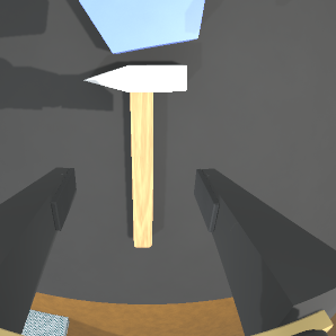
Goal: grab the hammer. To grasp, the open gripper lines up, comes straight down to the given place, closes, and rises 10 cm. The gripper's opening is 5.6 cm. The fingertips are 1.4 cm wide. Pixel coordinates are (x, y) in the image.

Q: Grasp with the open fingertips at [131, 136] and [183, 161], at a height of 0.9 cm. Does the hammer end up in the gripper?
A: No
